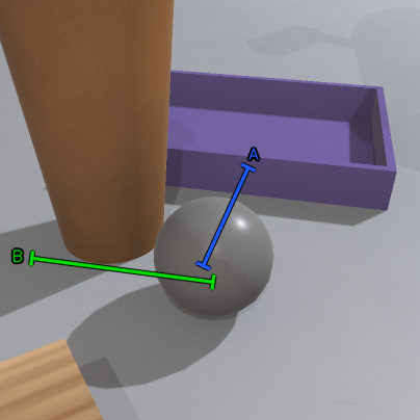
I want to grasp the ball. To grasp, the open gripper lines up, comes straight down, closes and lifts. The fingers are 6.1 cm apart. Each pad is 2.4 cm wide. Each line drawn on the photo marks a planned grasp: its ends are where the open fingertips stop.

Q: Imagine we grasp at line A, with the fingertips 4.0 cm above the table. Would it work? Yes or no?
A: No
